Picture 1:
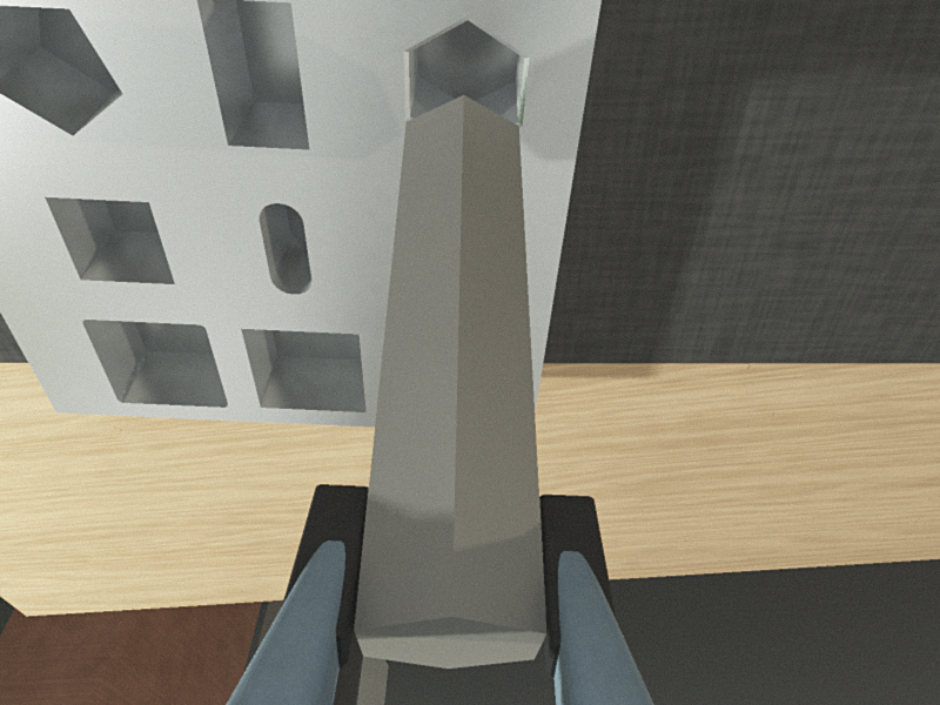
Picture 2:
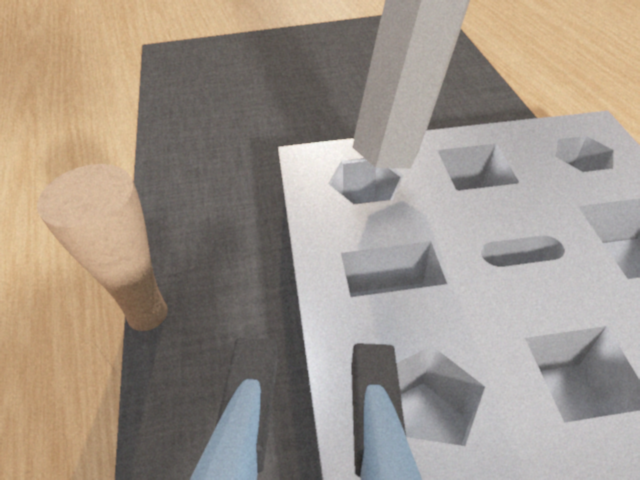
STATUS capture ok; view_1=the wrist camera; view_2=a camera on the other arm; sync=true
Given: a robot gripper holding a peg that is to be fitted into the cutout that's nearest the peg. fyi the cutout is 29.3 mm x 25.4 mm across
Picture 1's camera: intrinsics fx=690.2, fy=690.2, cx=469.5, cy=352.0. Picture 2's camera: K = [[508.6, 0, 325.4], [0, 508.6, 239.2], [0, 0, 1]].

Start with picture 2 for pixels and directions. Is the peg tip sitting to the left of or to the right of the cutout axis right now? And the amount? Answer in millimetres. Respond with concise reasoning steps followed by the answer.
Tip at [386, 149], cutout at [365, 179]
Gap along the axis ≈ 14.3 mm
Pushed straight in, it lands at [383, 177]
Its miss has a component of 17.9 px right
Scale that way ≈ 2.46 px/mm
Offset = 17.9 / 2.46 = 7.3 mm
Answer: right, 7.3 mm

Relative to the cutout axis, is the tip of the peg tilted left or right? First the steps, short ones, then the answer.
Tip at [386, 149]
50 mm back along its center line: [422, 20]
If it were straight, that would be at [395, 21]
The difference has a component of 27.2 px right
At about 3.19 px/mm, that's 27.2 / 3.19 = 8.5 mm
Its tail end leans asin(8.5 / 50) = 10° that way, so its tip points left
Answer: left

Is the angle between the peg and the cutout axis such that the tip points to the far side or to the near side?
near side

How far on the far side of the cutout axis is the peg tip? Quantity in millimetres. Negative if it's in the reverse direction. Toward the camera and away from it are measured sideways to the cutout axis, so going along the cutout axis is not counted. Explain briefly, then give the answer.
Picture 2: tip at [386, 149], cutout at [365, 179]
Picture 1: tip at [461, 150], cutout at [465, 90]
Let g be the gap along the axis, d the offset away from picture 2's camera, and s the offset to the right in picture 2
s ≈ 7.3 mm
In picture 2 it looks 11.8 mm out along the axis: 0.75 g + 0.66 d - 0.02 s = 11.8
In picture 1 it looks 0.2 mm across the axis (right is positive): 0.98 d - 0.21 s = 0.2
Solving: g = 14.4 mm, d = 1.8 mm
Answer: 1.8
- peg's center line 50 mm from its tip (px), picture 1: [457, 331]
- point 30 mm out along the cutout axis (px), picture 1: [460, 153]
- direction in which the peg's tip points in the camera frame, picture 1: [0.01, -0.81, 0.59]
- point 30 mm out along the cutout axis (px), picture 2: [368, 116]
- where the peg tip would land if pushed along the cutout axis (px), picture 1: [463, 121]
